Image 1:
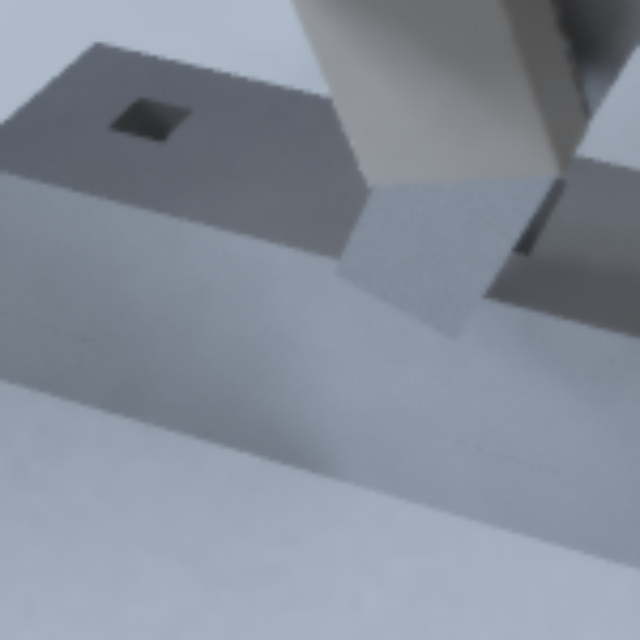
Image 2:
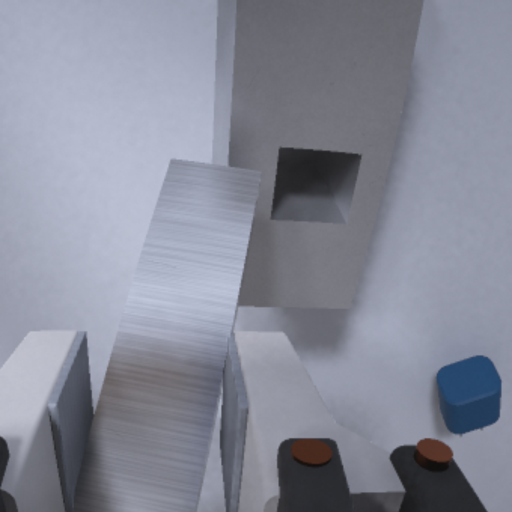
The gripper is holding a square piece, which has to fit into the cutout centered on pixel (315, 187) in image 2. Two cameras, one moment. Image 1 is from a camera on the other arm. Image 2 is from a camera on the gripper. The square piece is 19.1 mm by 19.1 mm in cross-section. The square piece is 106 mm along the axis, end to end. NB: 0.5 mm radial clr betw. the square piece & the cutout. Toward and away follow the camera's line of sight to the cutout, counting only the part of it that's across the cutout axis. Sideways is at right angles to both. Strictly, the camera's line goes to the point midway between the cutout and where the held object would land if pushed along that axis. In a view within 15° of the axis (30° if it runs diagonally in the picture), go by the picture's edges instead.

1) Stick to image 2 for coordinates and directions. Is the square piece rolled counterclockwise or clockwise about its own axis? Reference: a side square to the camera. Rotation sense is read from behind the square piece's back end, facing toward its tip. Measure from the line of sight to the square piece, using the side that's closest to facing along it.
Counterclockwise
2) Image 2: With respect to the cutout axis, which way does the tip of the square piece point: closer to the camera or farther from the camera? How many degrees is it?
Closer, 15°
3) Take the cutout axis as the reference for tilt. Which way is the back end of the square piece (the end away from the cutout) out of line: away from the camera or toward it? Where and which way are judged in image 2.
Away from the camera
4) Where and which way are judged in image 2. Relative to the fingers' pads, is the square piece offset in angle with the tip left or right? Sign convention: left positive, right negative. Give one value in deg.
-12
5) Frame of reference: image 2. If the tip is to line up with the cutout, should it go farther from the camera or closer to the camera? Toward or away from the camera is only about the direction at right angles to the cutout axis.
Farther
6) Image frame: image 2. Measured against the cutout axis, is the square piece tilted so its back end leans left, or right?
Left
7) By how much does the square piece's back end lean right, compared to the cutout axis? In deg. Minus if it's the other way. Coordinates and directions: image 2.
-20
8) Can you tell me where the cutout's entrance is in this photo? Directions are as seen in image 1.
[487, 202]
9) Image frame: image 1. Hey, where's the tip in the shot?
[423, 255]
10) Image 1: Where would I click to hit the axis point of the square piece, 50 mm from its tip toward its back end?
[537, 43]
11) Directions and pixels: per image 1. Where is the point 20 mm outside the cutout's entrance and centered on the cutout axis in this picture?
[493, 94]
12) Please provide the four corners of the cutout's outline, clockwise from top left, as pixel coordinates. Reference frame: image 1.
[450, 153], [568, 181], [528, 255], [402, 223]
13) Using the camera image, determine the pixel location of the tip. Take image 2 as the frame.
[214, 193]
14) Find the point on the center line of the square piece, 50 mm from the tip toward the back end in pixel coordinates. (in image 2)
[164, 402]
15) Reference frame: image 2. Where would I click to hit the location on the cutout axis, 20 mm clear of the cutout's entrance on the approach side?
[336, 230]
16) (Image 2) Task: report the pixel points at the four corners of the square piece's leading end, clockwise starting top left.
[170, 158], [261, 171], [253, 226], [174, 213]
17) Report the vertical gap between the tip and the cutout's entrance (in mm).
7.7 mm
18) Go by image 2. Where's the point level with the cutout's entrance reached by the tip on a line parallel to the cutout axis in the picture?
[212, 178]
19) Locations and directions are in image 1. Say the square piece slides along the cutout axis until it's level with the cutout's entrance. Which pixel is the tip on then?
[421, 298]
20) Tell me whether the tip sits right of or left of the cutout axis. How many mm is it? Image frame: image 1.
Left, 9.2 mm
